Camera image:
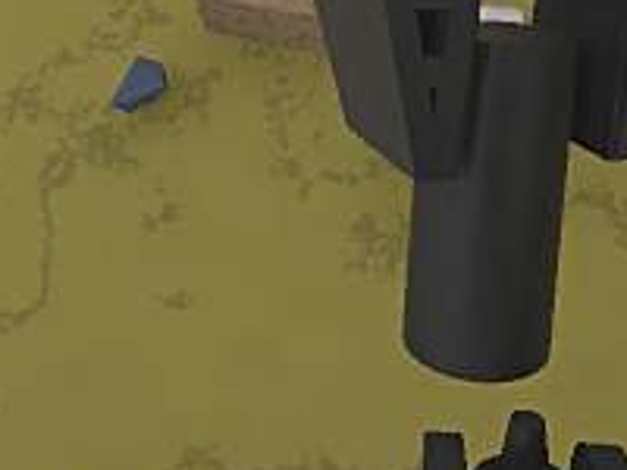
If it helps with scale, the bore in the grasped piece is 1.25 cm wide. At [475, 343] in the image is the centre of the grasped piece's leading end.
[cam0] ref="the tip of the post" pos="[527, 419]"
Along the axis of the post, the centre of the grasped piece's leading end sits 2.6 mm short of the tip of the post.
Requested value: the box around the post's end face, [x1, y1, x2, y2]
[510, 409, 545, 429]
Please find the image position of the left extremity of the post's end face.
[510, 417]
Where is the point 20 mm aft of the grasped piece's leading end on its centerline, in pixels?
[490, 165]
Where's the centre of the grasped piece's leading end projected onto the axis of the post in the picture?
[529, 393]
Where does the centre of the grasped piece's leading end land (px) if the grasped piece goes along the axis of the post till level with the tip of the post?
[473, 366]
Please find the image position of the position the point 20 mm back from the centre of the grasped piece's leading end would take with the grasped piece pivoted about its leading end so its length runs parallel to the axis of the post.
[486, 163]
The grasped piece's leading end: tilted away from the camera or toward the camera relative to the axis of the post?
Away
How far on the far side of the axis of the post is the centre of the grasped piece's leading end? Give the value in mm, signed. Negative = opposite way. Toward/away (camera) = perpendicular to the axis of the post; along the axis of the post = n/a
9.0
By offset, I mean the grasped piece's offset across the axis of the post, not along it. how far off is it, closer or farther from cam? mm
farther, 9.0 mm
